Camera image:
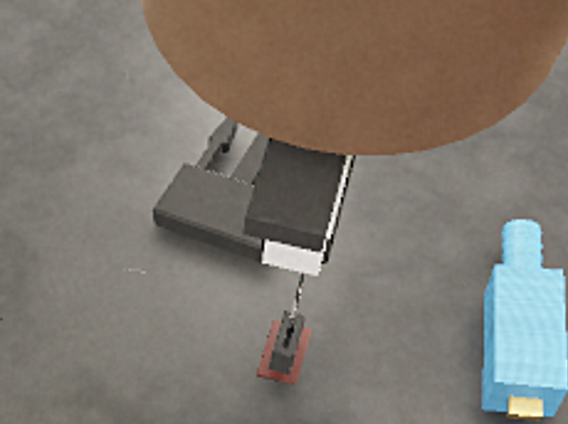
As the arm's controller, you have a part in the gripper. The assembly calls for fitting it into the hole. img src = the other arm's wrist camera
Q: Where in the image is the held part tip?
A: [293, 315]
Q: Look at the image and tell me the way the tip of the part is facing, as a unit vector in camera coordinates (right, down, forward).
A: [-0.08, 0.59, 0.80]
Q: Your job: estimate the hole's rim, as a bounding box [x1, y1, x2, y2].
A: [282, 318, 296, 347]
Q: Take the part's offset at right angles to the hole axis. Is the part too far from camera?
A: No
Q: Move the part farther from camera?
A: Yes
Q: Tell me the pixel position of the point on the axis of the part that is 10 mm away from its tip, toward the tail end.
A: [299, 289]
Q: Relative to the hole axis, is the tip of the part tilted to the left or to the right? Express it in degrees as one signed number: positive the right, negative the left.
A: -0.2
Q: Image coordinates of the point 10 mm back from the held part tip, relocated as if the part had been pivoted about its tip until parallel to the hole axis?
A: [298, 294]
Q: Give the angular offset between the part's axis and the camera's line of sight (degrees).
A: 45.1°
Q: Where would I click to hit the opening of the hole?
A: [289, 333]
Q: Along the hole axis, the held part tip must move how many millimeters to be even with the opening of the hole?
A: 15.2 mm
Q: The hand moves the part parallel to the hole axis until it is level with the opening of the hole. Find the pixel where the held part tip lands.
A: [286, 346]
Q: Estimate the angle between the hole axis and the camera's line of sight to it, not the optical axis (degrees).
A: 34.9°
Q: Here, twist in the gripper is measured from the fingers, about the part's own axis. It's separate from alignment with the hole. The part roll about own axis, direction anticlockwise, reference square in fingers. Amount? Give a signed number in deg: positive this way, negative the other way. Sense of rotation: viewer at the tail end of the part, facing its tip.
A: 0.0
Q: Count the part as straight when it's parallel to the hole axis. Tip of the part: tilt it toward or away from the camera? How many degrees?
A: Away, 9.2°
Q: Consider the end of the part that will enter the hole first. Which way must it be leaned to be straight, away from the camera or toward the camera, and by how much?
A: Away from the camera, 9.2°
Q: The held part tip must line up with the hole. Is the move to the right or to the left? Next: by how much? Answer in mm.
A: 0.0 mm
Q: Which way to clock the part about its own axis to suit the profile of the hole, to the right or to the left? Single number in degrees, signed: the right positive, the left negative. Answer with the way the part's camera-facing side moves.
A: -1.3
